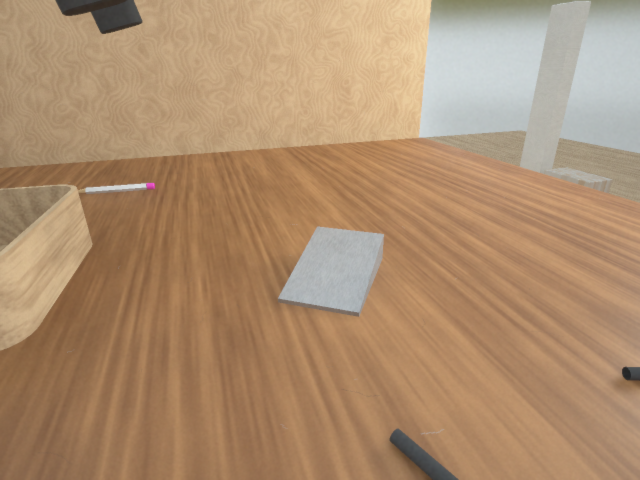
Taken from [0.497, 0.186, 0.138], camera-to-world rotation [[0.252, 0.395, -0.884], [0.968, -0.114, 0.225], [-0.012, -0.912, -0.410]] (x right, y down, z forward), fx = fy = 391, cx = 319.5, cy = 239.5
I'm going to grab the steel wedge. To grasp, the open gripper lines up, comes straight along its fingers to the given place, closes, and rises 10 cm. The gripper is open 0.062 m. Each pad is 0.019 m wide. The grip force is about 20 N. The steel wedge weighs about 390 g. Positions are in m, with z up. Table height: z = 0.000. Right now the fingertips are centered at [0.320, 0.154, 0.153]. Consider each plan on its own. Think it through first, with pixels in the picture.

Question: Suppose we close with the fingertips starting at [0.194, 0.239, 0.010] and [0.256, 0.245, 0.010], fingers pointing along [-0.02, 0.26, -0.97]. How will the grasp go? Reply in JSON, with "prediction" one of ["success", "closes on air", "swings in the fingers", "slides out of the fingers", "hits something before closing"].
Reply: Open fingertips: [292, 228] and [316, 259]
Their height above the table: 0.010 m
Way in: a finger hits the steel wedge at [306, 261].
Answer: {"prediction": "hits something before closing"}

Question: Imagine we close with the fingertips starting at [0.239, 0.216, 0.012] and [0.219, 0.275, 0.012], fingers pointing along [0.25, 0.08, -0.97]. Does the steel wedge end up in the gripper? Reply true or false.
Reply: Open fingertips: [272, 252] and [340, 233]
Their height above the table: 0.012 m
Way in: clear.
The fingers overlap it by 0.010 m from their tips.
They meet a corner or a slope.
That's too steep for friction to hold.
Answer: false
